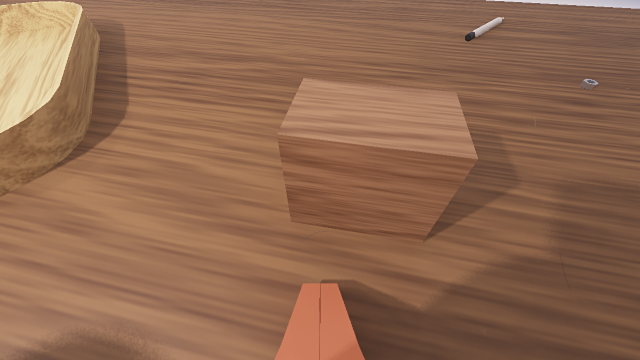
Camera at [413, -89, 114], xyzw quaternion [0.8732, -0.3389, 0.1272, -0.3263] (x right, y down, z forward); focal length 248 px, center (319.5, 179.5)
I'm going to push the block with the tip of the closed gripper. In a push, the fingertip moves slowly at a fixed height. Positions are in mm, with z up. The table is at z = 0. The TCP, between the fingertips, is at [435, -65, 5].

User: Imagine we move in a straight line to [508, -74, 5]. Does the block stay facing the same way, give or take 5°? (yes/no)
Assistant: no
